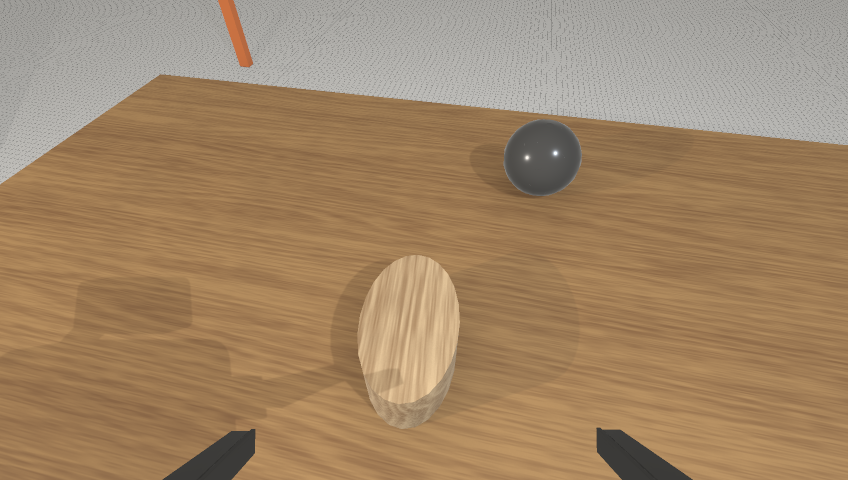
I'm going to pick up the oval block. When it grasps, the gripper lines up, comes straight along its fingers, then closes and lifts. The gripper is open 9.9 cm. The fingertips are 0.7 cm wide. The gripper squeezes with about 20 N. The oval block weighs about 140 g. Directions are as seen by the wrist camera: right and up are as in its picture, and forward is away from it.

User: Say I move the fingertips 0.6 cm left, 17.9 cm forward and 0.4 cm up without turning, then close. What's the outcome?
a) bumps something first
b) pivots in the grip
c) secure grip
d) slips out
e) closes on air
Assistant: c
